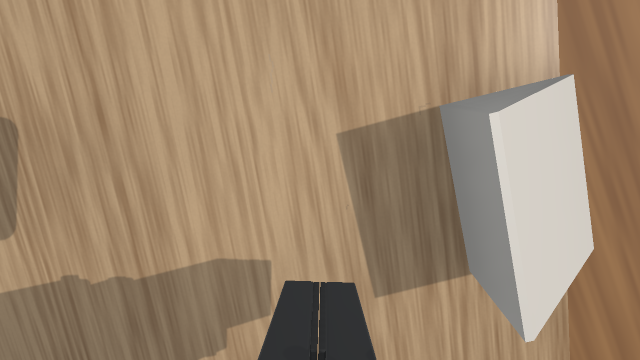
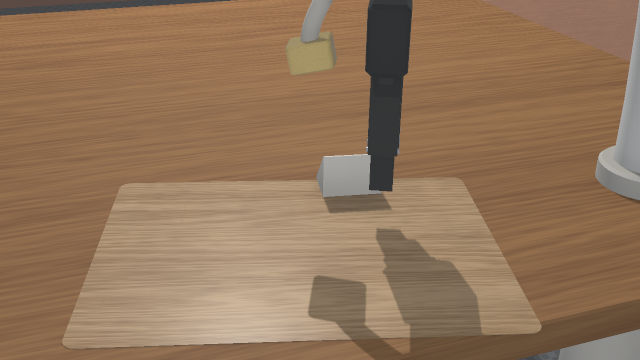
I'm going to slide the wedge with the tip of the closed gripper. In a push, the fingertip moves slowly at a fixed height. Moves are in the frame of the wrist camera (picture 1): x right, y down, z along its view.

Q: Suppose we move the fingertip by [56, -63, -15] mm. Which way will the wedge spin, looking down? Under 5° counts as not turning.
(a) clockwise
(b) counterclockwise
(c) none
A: a

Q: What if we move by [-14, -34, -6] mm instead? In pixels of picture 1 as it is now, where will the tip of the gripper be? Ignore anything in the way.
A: [259, 184]

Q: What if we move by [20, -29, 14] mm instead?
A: [388, 199]

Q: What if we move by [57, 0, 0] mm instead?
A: [542, 317]

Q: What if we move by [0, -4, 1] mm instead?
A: [318, 299]
